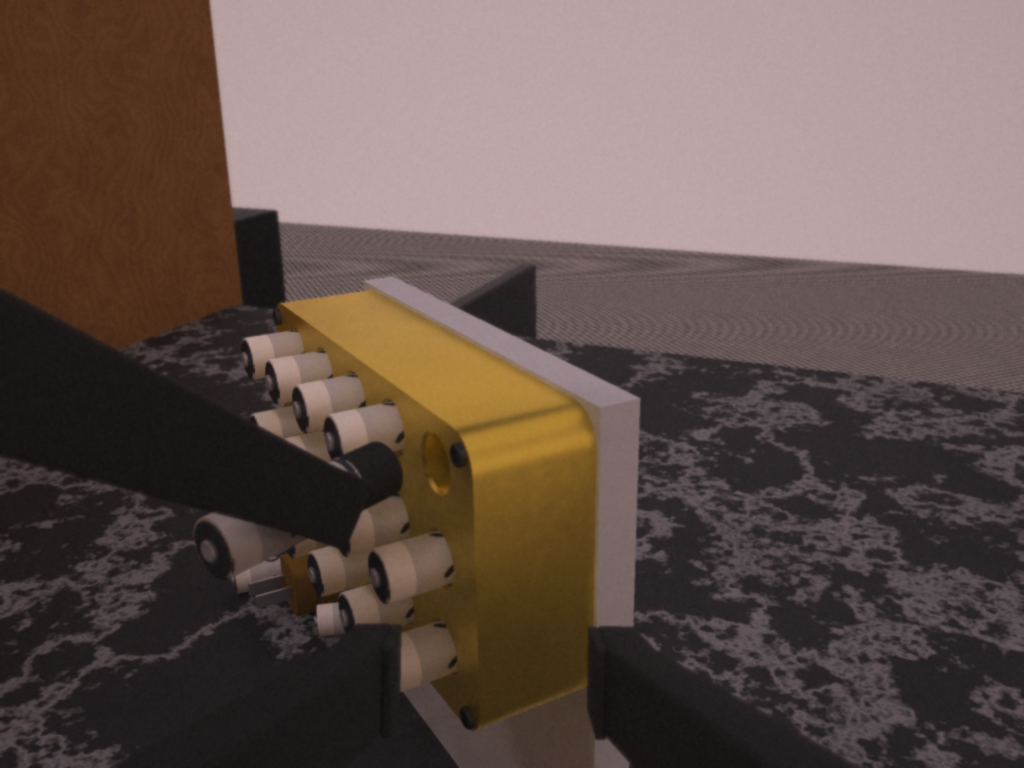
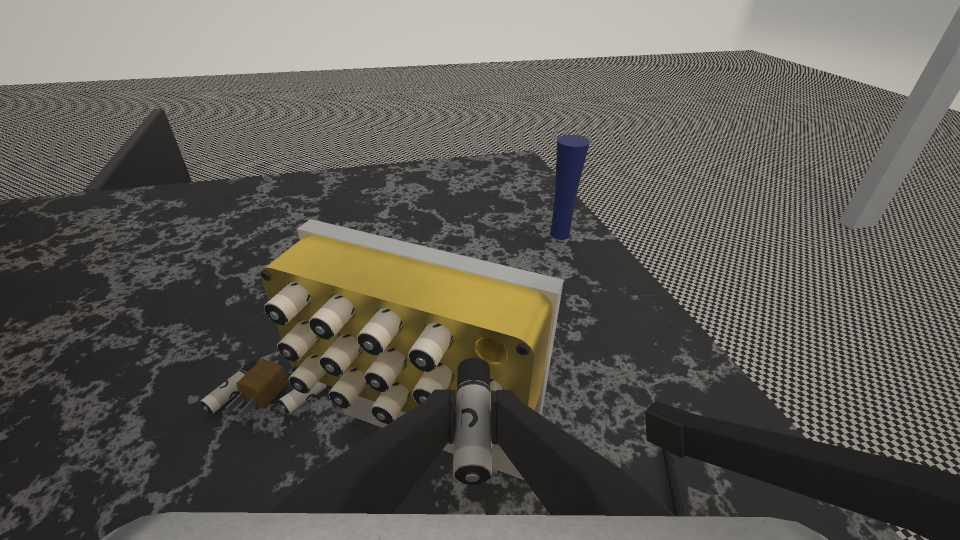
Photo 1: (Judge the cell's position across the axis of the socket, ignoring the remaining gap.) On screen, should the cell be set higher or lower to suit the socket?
lower
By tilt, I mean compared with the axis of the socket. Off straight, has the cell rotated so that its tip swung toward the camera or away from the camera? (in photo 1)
Away from the camera
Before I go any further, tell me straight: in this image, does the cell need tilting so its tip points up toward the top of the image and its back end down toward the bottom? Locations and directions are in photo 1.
No
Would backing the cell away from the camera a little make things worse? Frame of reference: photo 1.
Yes
